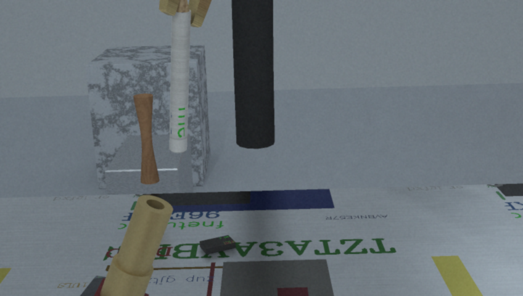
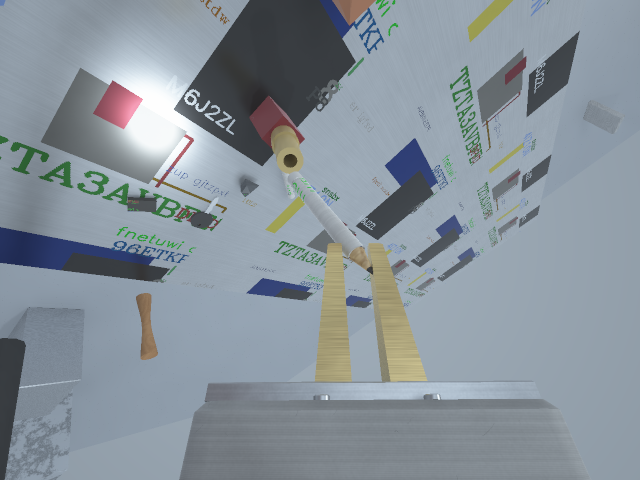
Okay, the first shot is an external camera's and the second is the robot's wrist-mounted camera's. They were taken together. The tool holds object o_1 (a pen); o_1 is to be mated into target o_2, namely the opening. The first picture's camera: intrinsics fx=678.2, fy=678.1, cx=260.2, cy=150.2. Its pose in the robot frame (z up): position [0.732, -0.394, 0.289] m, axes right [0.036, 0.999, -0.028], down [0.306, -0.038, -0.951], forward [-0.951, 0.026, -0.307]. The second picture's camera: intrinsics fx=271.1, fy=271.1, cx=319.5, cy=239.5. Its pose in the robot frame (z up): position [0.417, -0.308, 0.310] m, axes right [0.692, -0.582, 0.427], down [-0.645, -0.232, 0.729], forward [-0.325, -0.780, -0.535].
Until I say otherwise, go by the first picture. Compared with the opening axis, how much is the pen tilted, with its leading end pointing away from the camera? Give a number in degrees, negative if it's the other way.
6
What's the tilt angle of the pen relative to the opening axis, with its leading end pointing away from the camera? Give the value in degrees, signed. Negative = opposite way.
6
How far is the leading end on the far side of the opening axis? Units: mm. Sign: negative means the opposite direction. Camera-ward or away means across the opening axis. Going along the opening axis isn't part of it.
0
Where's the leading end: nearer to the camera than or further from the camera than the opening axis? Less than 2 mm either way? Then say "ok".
ok
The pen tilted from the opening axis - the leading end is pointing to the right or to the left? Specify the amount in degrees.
right, 17 degrees
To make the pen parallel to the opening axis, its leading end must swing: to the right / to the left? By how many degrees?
left, 17 degrees
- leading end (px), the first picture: (178,150)
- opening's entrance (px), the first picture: (155,204)
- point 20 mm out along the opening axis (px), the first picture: (166,173)
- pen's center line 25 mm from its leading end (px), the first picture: (179,108)
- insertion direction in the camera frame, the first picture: [-0.37, 0.88, 0.30]
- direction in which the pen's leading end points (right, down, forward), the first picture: [-0.07, 0.91, 0.42]
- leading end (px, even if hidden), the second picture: (293,177)
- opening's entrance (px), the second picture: (290,160)
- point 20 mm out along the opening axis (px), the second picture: (293,170)
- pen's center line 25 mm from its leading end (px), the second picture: (309,196)
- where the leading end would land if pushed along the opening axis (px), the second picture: (288,160)
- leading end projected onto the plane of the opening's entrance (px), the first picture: (157,204)
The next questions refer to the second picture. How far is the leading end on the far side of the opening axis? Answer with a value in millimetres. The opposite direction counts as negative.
-1
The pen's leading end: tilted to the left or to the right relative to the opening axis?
left
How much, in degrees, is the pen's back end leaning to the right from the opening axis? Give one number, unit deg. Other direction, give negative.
14
